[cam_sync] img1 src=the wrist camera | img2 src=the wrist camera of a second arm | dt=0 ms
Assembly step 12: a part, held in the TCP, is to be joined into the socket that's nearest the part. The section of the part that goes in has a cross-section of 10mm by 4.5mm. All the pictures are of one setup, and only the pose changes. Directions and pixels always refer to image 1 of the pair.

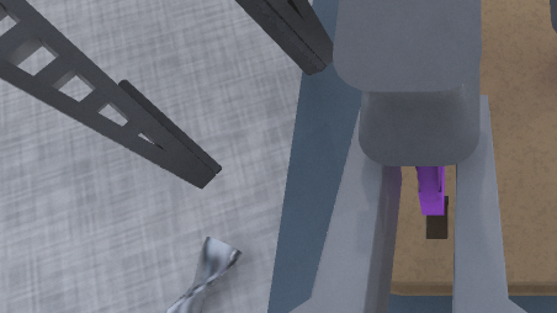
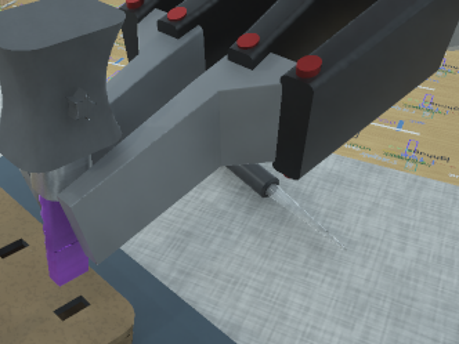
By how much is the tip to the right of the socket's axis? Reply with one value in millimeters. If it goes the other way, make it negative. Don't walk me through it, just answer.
0.0

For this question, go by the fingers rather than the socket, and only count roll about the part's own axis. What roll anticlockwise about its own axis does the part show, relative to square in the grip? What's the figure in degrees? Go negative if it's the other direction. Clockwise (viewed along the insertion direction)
0

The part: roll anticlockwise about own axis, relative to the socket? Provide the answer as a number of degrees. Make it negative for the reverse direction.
0

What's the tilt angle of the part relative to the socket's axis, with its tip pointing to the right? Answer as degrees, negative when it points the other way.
0

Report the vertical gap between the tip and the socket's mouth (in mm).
13.9 mm

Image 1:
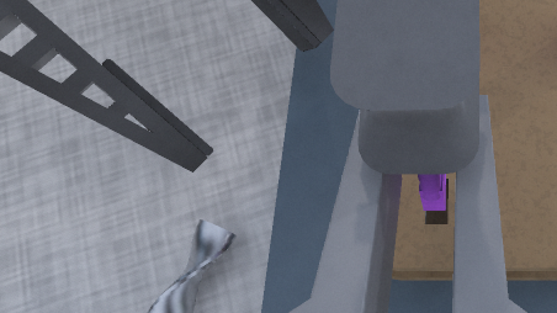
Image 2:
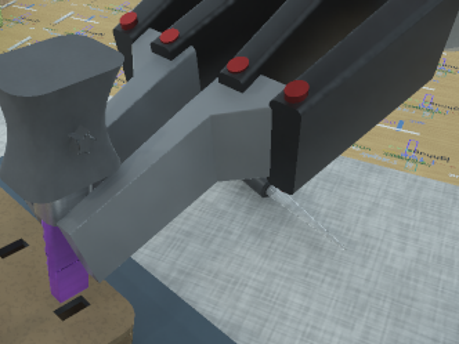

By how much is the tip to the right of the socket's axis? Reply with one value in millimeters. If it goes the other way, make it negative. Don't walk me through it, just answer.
0.0

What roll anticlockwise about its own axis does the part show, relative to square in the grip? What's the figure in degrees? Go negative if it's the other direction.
0

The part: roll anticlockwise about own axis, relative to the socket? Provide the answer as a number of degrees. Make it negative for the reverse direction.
0

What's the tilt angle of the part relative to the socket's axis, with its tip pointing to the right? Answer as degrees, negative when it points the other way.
0

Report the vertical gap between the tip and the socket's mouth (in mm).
7.4 mm

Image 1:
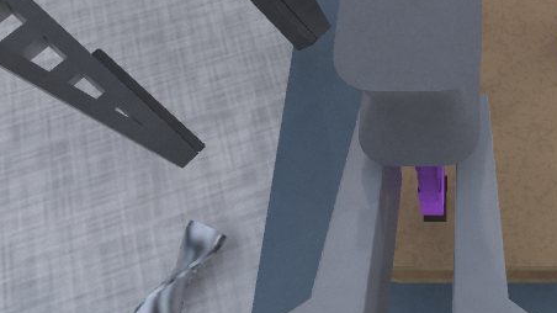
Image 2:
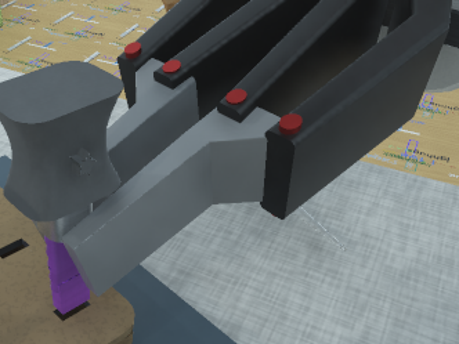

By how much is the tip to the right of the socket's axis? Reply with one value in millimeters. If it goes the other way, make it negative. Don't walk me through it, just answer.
-0.2

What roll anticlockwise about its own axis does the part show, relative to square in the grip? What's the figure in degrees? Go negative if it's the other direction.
0

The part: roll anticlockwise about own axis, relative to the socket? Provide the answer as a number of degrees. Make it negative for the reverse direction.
0

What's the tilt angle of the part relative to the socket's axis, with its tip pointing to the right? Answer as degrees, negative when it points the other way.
0

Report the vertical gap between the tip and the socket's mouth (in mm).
2.5 mm

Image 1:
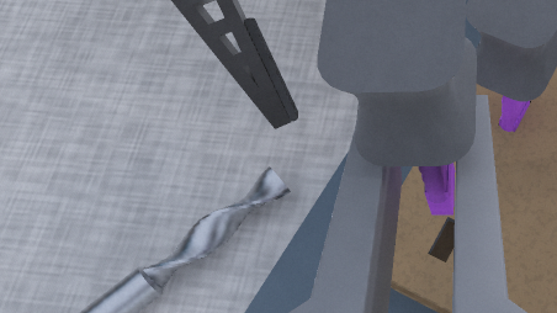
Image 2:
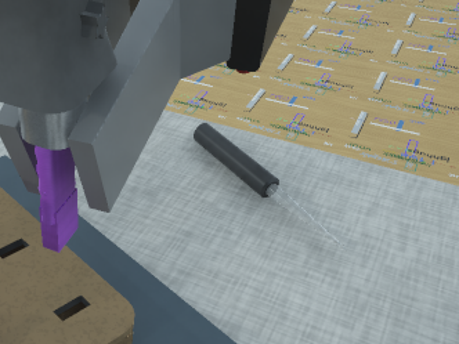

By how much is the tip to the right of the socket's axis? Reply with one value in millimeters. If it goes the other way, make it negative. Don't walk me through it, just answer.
1.0

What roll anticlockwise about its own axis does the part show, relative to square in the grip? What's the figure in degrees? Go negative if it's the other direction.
-1

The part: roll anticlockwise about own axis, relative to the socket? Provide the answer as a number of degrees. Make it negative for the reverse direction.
26

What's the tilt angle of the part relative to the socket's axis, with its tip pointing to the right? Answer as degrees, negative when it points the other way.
3

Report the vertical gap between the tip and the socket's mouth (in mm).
27.6 mm
